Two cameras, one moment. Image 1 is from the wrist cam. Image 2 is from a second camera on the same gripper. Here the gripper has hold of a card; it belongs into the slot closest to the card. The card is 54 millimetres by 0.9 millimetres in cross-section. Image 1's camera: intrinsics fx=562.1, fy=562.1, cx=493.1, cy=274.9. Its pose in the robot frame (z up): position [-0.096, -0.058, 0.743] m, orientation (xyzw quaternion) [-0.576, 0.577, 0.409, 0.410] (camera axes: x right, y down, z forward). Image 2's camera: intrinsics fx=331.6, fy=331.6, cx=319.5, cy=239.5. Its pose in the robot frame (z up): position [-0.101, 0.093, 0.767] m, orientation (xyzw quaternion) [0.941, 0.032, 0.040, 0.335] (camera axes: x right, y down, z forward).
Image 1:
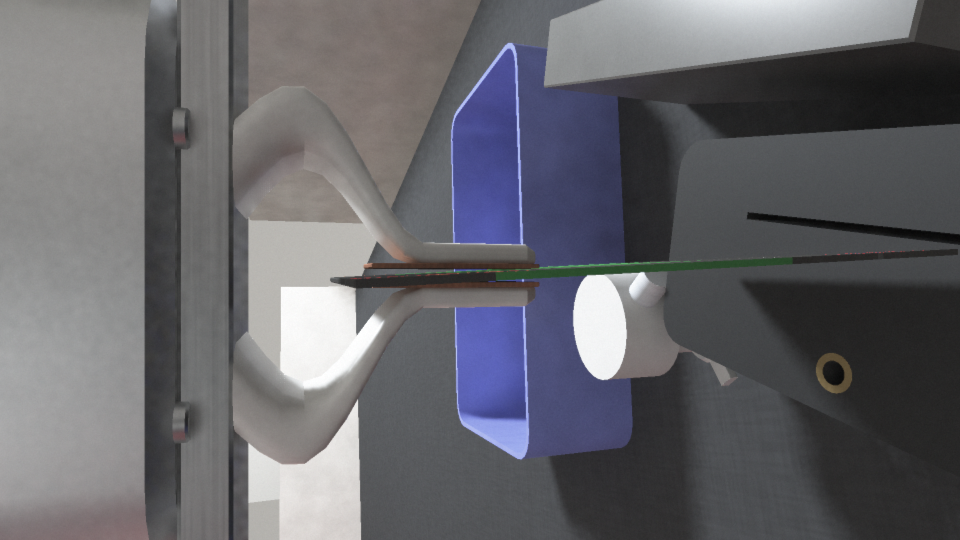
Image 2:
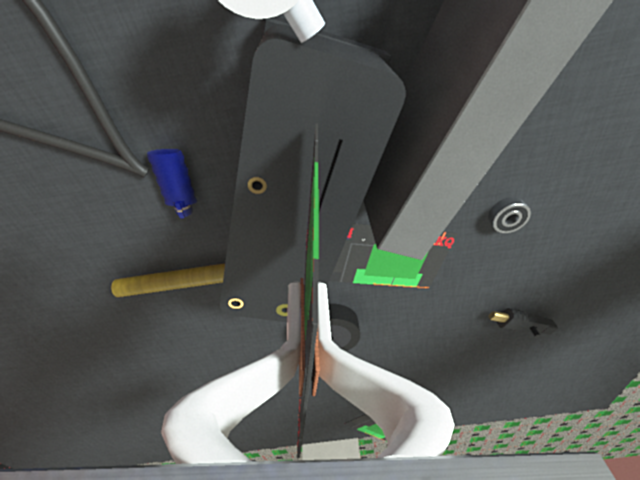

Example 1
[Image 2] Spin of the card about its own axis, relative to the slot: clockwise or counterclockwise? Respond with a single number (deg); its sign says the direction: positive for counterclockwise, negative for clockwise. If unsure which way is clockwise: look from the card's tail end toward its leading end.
10
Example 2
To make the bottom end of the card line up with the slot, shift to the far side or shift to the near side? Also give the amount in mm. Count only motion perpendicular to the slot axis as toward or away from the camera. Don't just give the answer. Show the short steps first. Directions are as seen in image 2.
Image 2: leading end at (311, 190), slot at (321, 199)
Image 1: leading end at (803, 257), slot at (858, 228)
Let g be the gap along the axis, d the offset away from image 2's camera, and s the offset to the right in image 2
s ≈ -4.0 mm
In image 2 it looks -3.9 mm out along the axis: 0.54 g + 0.84 d + 0.02 s = -3.9
In image 1 it looks 8.4 mm out along the axis: 0.62 g - 0.76 d + 0.21 s = 8.4
Solving: g = 5.2 mm, d = -7.9 mm
So: Far side, 7.9 mm
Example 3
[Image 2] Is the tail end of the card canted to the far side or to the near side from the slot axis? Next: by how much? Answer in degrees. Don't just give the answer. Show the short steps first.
Leading end at (311, 190)
50 mm back along its center line: (308, 279)
If it were straight, that would be at (317, 280)
The difference has a component of 2.3 px to the near side
At about 2.44 px/mm, that's 2.3 / 2.44 = 0.9 mm
Its tail end leans asin(0.9 / 50) = 1° that way, so its leading end points to the far side
So: Near side, 1 degree
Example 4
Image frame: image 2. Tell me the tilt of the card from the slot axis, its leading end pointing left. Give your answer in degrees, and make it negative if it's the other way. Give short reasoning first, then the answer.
Leading end at (311, 190)
50 mm back along its center line: (308, 279)
If it were straight, that would be at (317, 280)
The difference has a component of 8.3 px left
At about 3.51 px/mm, that's 8.3 / 3.51 = 2.4 mm
Its tail end leans asin(2.4 / 50) = 3° that way, so its leading end points right
So: -3
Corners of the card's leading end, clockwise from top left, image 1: (711, 258), (948, 249), (948, 255), (711, 262)
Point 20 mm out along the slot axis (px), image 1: (772, 224)
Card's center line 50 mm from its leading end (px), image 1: (566, 269)
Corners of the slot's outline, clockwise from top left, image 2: (338, 140), (342, 141), (308, 245), (305, 244)
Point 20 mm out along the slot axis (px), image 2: (324, 227)
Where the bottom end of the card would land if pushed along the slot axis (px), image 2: (310, 183)
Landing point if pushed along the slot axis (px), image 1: (823, 257)
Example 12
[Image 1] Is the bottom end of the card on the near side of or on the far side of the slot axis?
Far side
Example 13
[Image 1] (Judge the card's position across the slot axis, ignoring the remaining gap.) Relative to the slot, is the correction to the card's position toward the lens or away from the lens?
Toward the lens
